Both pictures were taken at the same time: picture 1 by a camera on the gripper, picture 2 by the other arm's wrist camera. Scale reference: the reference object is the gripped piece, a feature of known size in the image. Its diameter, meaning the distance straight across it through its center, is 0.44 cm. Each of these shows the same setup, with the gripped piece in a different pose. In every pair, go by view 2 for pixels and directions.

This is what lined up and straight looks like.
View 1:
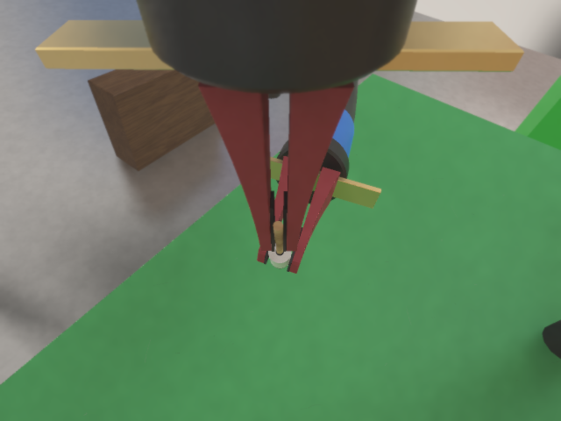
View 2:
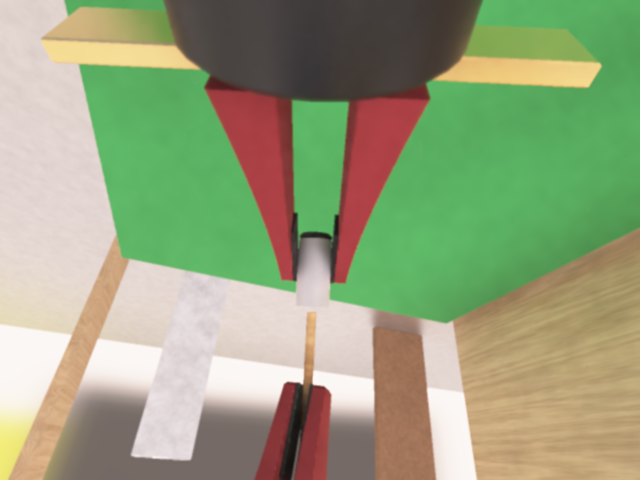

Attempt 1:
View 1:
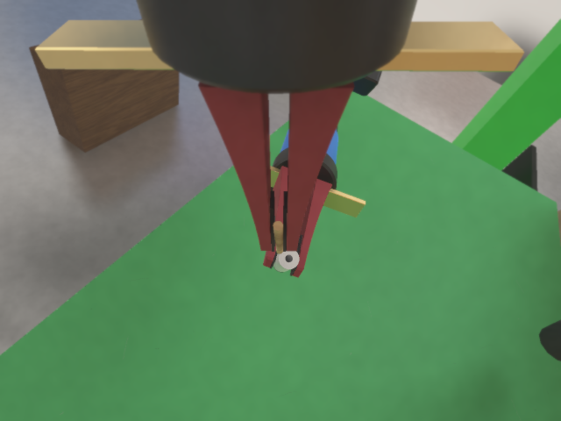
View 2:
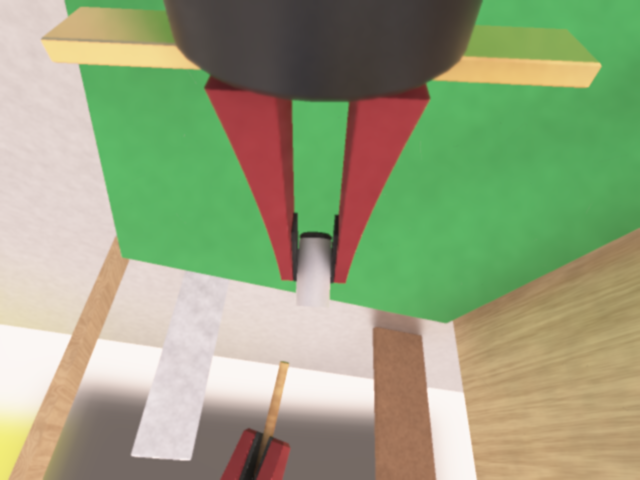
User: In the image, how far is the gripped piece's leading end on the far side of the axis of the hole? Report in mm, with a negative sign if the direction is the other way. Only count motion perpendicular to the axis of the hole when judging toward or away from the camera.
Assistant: 2
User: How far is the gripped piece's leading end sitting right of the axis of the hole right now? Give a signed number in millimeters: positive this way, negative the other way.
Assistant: -11
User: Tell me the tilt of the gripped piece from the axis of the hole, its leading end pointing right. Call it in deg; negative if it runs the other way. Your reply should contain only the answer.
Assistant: 10
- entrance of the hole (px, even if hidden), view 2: [312, 306]
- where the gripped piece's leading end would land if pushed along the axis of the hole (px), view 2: [288, 305]
